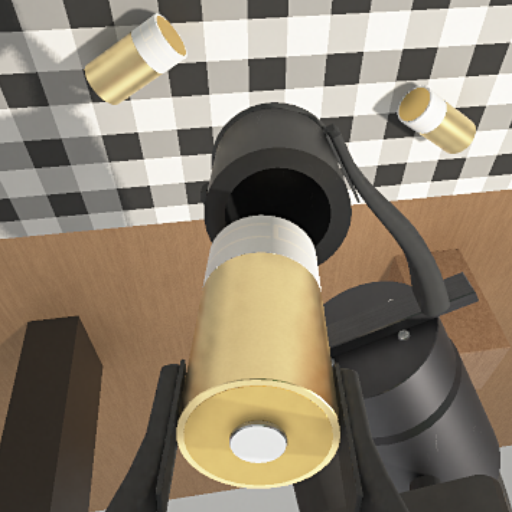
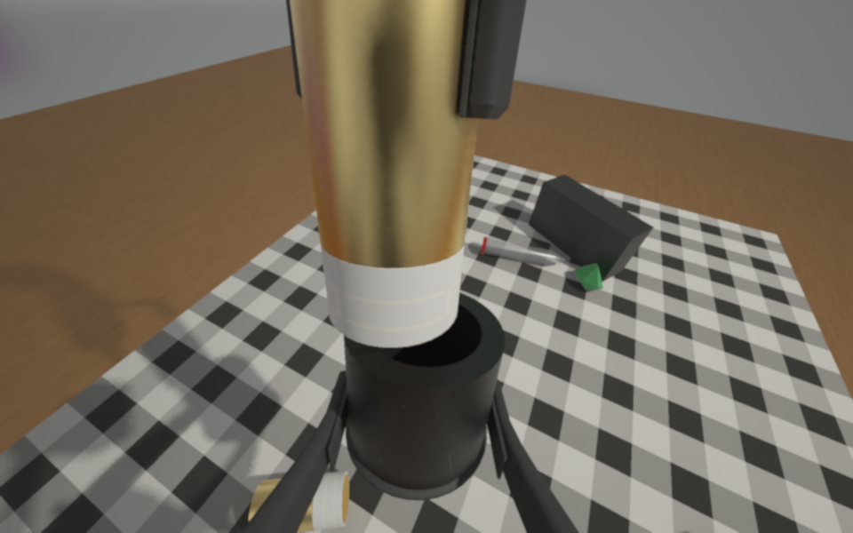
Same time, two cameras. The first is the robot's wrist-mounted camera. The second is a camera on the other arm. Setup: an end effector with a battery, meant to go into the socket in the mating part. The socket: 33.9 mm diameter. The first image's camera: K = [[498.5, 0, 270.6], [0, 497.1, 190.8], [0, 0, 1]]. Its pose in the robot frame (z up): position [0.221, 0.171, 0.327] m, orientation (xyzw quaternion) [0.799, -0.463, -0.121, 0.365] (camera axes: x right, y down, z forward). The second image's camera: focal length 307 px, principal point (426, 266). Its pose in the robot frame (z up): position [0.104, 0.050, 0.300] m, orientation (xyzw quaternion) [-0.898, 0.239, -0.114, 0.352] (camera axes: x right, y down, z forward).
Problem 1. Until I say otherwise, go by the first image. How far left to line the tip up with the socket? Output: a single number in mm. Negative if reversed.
-5.2
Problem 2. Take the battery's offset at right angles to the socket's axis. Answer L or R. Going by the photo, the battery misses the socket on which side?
L
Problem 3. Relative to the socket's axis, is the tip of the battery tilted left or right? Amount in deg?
1° right
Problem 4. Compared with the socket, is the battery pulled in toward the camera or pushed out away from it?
Pushed out
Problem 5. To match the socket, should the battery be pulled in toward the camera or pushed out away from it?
Pulled in
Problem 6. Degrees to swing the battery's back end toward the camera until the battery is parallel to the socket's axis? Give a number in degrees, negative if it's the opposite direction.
+1
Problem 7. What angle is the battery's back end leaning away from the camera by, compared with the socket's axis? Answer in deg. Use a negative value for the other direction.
+1
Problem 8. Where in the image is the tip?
(262, 260)
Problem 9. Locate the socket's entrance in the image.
(277, 216)
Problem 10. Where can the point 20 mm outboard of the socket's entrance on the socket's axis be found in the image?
(280, 250)
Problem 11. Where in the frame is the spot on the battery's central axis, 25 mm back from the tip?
(261, 316)
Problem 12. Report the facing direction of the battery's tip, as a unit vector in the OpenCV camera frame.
[0.00, -0.46, 0.89]
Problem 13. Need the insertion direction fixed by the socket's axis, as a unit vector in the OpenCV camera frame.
[-0.02, -0.44, 0.90]
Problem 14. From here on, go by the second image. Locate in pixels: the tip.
(394, 305)
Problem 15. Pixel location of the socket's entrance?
(425, 325)
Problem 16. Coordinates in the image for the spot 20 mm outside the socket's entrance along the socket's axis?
(429, 265)
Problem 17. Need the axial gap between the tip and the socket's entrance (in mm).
10.8
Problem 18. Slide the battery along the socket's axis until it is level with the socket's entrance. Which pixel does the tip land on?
(393, 337)
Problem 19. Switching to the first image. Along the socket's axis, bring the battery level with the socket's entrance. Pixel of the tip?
(262, 242)
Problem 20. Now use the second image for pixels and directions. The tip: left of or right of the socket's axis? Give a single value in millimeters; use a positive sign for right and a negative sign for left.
-8.8
